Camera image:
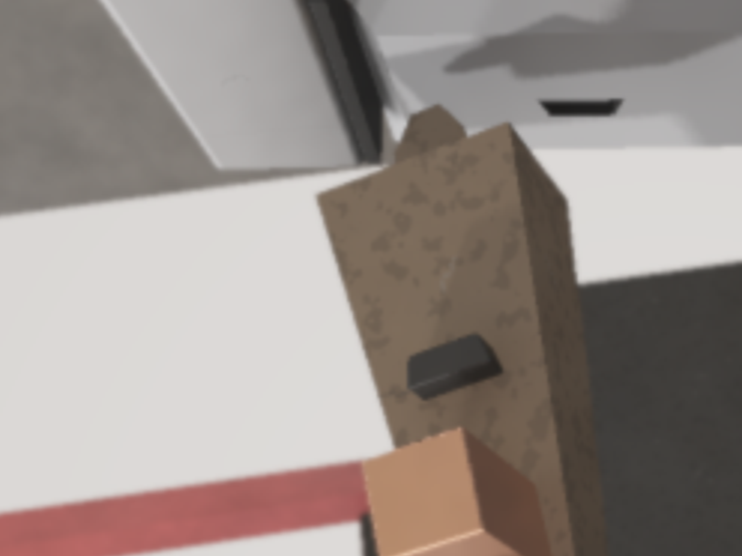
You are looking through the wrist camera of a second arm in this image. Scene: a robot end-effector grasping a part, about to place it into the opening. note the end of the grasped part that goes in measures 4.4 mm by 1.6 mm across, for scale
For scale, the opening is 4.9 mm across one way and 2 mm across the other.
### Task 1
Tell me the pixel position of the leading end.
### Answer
x=427, y=111
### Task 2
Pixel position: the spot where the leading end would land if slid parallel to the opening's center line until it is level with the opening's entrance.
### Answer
x=427, y=80
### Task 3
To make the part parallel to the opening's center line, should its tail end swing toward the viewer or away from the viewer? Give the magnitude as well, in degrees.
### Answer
Away, 8.1°
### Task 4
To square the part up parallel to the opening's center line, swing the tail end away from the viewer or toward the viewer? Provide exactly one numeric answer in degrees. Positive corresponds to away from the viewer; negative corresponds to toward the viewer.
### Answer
8.1
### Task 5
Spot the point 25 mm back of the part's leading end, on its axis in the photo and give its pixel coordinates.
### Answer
x=513, y=519
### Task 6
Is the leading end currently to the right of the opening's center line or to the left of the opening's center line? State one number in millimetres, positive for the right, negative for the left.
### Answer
-8.9
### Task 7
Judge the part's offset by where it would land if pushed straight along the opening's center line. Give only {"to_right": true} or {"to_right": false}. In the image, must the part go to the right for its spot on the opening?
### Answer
{"to_right": true}
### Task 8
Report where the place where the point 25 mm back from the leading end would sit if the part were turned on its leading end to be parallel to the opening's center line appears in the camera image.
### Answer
x=427, y=545
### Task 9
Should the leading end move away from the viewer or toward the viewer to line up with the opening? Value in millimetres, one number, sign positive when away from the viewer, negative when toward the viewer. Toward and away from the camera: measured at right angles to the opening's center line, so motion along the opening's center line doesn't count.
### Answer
3.0
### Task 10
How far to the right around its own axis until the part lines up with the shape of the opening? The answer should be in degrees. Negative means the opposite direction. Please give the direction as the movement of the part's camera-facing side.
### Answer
16.1
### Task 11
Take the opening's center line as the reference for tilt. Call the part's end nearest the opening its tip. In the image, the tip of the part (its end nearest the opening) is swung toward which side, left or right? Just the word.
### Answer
left
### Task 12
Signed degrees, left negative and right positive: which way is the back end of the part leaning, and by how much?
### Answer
+10.8°
